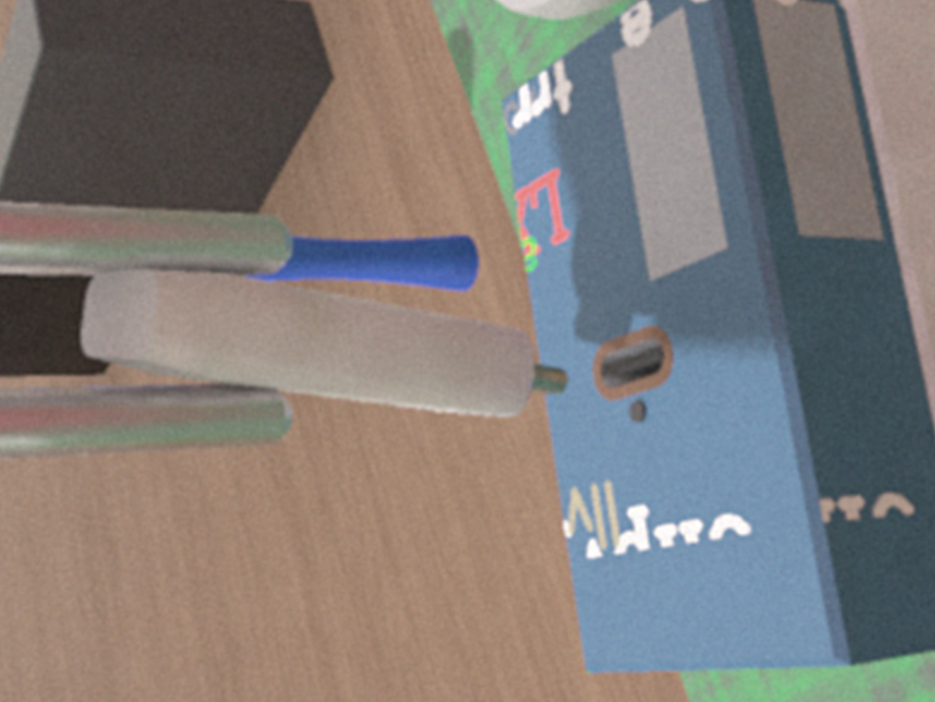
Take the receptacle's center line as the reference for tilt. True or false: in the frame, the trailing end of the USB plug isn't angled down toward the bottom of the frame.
True
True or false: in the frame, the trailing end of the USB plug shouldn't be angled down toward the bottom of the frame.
False
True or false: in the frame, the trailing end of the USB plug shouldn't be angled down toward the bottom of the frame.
False
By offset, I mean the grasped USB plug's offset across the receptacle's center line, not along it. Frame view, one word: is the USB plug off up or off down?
down
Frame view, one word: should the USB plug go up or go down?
up
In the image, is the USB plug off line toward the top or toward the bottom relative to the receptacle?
Toward the bottom
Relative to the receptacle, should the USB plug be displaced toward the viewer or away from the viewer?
Toward the viewer
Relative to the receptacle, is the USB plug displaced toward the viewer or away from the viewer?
Away from the viewer
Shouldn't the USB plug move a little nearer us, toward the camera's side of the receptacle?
Yes
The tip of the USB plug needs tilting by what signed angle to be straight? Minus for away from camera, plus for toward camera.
+9.9°
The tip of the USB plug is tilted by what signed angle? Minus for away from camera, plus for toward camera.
-9.9°
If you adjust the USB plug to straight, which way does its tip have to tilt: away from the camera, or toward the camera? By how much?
Toward the camera, 9.9 degrees
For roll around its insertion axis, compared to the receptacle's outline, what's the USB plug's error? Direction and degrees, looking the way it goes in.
Clockwise 14.1°
